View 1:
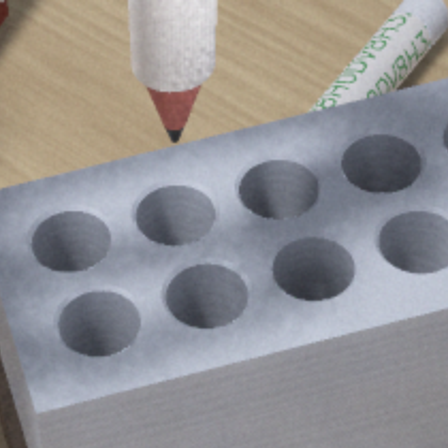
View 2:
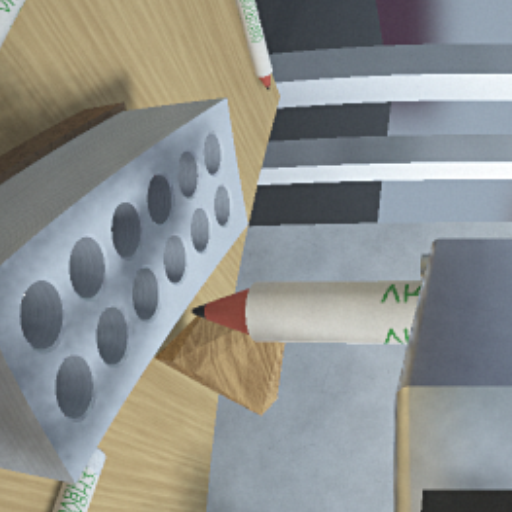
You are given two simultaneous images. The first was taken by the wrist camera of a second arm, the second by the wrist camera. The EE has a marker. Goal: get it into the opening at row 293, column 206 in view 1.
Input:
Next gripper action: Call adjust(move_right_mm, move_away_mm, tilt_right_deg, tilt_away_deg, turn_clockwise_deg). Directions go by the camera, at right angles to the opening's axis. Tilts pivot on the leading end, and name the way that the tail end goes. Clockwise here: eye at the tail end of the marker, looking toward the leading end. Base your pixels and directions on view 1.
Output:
adjust(6.3, -10.2, 0, 0, 0)
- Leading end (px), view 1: (174, 140)
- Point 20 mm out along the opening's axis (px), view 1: (207, 227)
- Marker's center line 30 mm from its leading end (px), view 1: (172, 14)
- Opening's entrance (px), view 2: (114, 336)
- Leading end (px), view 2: (193, 311)
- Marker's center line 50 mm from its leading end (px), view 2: (371, 312)
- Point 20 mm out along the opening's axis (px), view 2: (167, 337)
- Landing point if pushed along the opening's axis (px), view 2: (97, 310)
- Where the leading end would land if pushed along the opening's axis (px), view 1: (177, 256)
